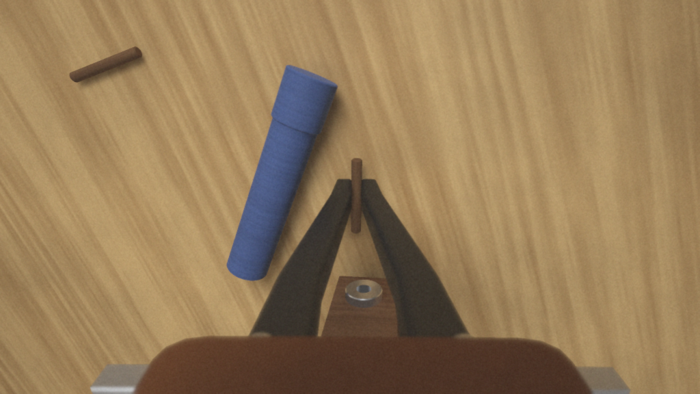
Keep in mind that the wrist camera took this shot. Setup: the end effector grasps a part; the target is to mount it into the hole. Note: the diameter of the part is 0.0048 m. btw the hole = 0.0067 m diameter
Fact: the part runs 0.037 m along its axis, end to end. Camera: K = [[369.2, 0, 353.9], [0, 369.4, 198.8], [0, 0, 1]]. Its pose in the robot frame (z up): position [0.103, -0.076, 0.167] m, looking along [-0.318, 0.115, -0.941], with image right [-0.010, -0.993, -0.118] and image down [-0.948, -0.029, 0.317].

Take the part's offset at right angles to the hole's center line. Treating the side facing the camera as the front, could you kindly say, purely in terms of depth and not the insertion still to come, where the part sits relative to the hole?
Behind it
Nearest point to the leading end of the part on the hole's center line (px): (363, 249)
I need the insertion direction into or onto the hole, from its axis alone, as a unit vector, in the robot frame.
[-1.00, 0.00, 0.00]
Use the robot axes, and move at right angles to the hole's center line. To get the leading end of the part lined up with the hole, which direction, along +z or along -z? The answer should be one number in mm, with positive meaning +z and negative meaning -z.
19.2
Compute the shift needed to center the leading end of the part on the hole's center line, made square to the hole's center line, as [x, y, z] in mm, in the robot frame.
[0.0, -5.6, 19.2]
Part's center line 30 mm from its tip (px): (356, 173)
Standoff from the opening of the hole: 19.5 mm
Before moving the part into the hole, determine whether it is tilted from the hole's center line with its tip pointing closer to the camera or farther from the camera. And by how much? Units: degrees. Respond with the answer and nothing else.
Farther, 5 degrees
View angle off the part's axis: 61 degrees
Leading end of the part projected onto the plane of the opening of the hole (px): (356, 267)
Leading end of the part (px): (355, 231)
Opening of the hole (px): (363, 288)
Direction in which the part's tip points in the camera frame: [-0.01, 0.91, 0.41]
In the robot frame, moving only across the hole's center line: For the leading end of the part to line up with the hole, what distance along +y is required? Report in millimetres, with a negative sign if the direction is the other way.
-5.6
